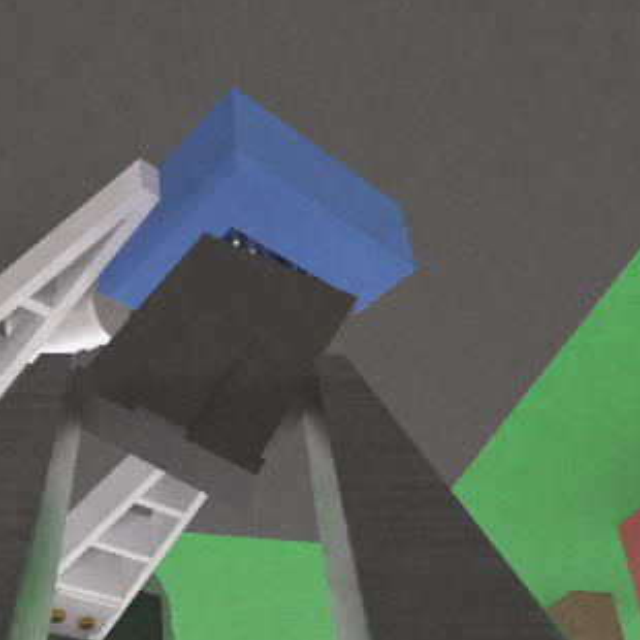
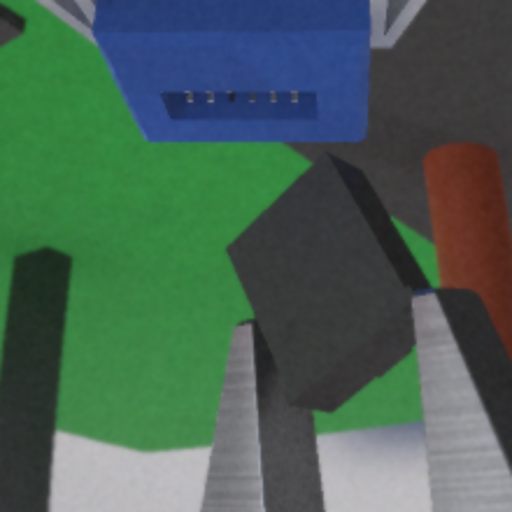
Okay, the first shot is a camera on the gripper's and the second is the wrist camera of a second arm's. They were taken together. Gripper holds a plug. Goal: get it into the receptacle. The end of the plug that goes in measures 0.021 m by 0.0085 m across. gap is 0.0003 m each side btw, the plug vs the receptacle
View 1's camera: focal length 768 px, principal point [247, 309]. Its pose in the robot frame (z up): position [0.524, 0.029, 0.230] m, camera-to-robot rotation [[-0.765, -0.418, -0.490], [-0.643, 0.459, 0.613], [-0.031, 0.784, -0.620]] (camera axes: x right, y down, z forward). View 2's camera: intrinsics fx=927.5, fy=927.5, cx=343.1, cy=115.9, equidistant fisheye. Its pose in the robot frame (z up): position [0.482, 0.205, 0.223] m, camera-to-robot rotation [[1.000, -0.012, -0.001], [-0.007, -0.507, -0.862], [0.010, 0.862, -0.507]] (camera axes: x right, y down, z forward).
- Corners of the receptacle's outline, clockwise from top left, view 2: [159, 92], [316, 92], [318, 119], [170, 119]
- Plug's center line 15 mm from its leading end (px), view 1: [217, 367]
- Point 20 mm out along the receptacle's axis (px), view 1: [279, 388]
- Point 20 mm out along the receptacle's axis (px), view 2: [233, 243]
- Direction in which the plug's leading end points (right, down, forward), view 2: [-0.39, -0.64, 0.65]
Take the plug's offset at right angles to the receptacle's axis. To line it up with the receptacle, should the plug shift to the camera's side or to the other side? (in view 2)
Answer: the camera's side
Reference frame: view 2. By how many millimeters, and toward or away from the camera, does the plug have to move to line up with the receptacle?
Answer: 8 mm toward the camera.
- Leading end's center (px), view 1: [276, 285]
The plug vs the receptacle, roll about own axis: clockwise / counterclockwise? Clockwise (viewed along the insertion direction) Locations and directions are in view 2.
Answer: Counterclockwise
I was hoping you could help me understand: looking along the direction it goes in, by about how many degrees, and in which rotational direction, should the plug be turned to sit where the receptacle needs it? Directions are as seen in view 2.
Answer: 36° clockwise
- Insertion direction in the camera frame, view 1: [-0.04, -0.74, 0.67]
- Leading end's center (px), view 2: [292, 208]
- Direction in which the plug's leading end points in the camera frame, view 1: [0.48, -0.64, 0.60]
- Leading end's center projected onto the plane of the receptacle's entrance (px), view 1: [270, 221]
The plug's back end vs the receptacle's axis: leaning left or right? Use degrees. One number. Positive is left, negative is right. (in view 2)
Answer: -21
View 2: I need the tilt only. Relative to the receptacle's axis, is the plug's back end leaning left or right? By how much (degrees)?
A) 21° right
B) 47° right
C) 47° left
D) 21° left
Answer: A
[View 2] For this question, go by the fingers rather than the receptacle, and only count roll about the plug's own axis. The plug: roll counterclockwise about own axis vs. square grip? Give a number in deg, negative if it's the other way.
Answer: 0
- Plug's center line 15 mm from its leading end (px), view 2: [333, 287]
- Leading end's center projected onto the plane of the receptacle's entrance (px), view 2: [294, 130]
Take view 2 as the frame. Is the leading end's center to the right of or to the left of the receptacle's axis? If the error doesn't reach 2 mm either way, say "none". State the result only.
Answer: Right
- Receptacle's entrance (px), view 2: [240, 106]
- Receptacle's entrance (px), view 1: [269, 278]
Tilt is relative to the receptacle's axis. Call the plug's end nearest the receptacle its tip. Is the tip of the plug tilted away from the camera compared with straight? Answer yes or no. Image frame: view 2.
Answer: yes
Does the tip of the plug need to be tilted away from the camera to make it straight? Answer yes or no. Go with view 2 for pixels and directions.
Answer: no
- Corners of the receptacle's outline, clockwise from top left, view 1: [192, 264], [232, 226], [342, 292], [302, 324]
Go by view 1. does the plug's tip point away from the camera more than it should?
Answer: yes
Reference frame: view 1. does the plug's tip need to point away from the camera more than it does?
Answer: no
